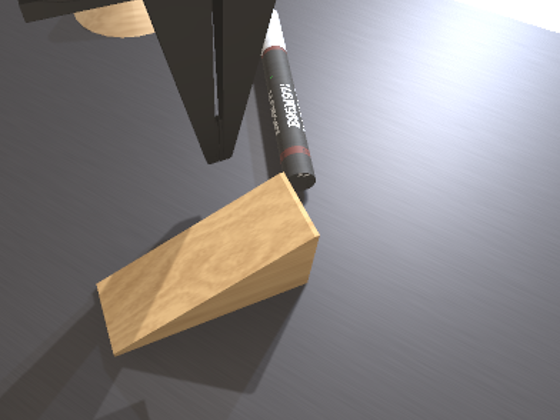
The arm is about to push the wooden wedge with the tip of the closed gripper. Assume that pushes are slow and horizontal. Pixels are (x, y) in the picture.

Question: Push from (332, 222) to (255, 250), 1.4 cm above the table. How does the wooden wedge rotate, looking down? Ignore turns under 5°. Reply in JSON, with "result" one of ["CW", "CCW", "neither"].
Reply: {"result": "neither"}
